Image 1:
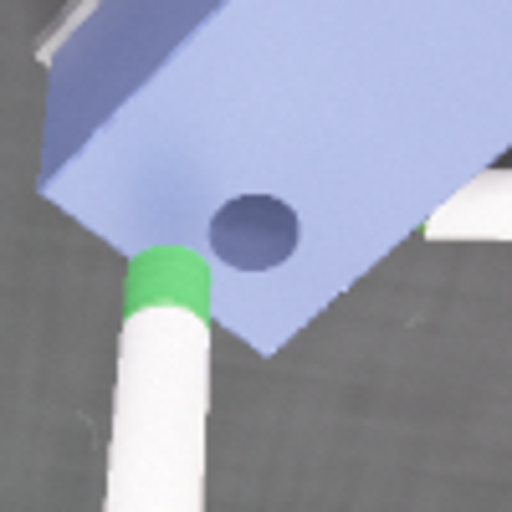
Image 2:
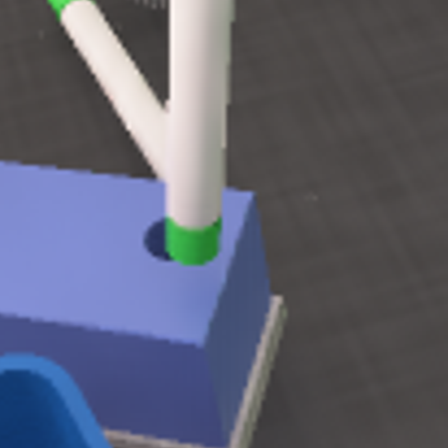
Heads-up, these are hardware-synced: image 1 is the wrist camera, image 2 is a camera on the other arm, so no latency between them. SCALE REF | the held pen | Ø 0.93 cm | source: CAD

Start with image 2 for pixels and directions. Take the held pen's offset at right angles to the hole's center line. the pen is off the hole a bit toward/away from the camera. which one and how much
toward, 9.1 mm
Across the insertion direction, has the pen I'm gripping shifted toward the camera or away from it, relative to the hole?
It has shifted toward the camera.
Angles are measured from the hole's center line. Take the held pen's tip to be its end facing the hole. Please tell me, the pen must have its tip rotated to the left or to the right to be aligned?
To the right.
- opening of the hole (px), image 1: (254, 233)
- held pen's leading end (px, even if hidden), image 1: (169, 270)
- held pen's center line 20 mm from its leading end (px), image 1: (160, 403)
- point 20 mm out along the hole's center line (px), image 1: (263, 338)
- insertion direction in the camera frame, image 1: [0.00, -0.63, 0.78]
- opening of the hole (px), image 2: (172, 237)
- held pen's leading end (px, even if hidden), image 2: (193, 249)
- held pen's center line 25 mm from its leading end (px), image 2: (196, 148)
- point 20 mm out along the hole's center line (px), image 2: (155, 163)
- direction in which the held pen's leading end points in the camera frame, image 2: [-0.01, 0.74, 0.67]
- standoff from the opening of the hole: 6.3 mm
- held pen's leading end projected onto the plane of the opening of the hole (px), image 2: (198, 271)
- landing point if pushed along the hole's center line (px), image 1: (169, 238)
